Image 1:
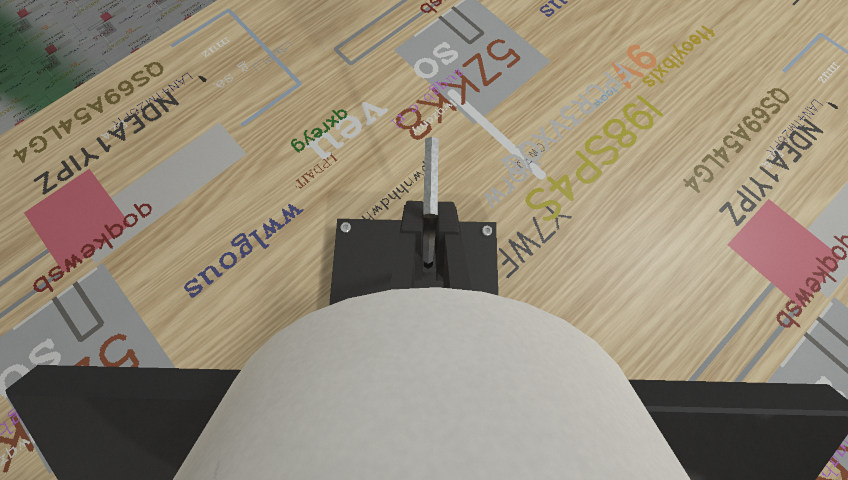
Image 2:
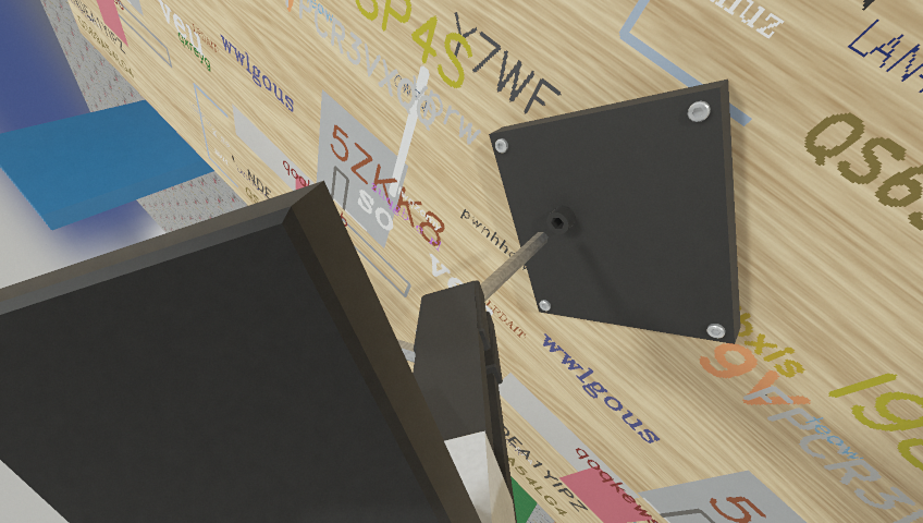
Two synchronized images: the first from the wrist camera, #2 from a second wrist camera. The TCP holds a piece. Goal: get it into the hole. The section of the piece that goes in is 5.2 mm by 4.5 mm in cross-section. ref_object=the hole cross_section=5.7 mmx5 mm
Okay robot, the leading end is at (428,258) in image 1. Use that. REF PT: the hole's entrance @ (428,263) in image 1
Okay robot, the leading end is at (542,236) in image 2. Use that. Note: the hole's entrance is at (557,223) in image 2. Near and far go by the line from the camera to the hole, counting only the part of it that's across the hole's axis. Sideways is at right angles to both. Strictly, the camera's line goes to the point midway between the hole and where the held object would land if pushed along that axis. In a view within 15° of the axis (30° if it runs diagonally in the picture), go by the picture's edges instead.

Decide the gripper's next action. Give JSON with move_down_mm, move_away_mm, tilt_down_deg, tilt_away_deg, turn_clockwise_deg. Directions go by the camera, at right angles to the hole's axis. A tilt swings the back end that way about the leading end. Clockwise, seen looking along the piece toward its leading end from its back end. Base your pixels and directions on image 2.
{"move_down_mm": -0.1, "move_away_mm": 0.0, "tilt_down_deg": 0, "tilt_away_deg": 0, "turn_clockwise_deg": 0}
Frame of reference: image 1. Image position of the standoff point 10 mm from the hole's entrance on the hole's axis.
(428,259)
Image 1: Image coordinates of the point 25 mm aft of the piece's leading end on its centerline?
(428,245)
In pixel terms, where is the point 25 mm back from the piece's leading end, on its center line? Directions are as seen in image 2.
(507,270)
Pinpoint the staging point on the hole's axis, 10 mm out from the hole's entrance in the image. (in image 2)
(545,234)
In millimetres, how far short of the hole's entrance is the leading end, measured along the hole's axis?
11.7 mm
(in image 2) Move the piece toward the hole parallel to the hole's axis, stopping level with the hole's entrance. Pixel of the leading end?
(557,223)
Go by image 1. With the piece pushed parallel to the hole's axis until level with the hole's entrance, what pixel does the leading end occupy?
(427,263)
